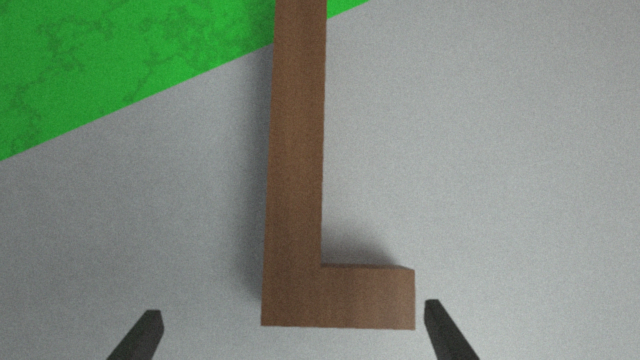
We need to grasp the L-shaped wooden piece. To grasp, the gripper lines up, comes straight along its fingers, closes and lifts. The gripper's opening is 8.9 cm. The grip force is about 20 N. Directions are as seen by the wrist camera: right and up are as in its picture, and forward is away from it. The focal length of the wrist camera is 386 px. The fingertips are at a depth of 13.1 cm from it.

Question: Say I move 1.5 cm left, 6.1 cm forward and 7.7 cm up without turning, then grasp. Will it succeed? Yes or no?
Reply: Yes
